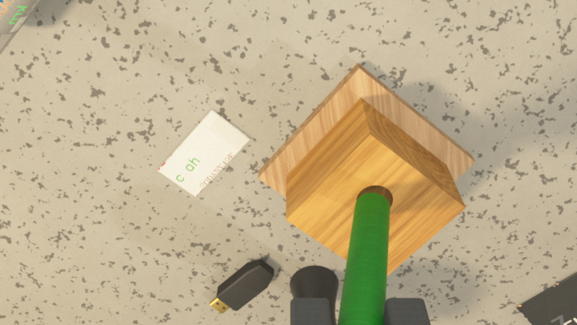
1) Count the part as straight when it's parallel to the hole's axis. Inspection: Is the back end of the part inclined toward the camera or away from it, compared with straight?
The back end is inclined 5° toward the camera.
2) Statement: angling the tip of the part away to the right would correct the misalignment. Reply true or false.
false
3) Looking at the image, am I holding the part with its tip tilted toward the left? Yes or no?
No
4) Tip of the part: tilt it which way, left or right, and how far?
9° to the left
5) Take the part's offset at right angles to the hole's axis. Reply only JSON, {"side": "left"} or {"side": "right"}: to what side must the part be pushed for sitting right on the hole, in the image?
{"side": "right"}
